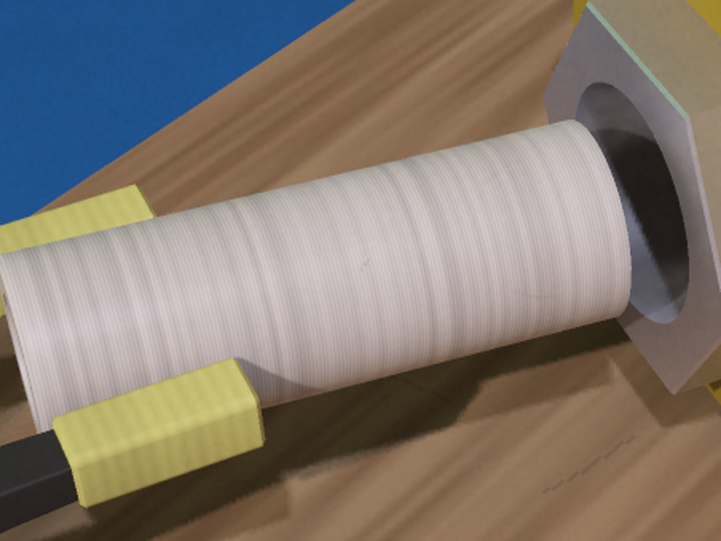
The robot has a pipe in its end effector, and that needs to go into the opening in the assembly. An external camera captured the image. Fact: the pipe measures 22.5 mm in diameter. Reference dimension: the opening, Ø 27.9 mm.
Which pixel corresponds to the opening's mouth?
(629, 203)
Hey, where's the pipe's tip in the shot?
(591, 219)
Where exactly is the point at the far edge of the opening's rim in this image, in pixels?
(587, 217)
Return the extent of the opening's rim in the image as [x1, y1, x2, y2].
[574, 82, 689, 323]
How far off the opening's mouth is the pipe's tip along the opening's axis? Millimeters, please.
4.5 mm
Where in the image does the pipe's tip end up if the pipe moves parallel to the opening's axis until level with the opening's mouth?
(627, 207)
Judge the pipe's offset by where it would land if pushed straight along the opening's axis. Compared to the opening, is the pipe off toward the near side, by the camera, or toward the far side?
Toward the far side, 0.7 mm.
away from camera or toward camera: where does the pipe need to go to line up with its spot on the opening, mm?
toward camera, 0.7 mm
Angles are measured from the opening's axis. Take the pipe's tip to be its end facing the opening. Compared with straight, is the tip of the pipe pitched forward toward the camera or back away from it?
The tip is pitched forward toward the camera.
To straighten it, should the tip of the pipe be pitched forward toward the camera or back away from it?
The tip should be pitched back away from the camera.
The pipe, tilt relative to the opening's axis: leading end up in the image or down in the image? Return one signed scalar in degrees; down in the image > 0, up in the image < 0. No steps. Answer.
3
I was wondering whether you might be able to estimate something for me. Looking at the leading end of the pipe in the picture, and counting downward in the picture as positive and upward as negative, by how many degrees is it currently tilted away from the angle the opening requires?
+3°
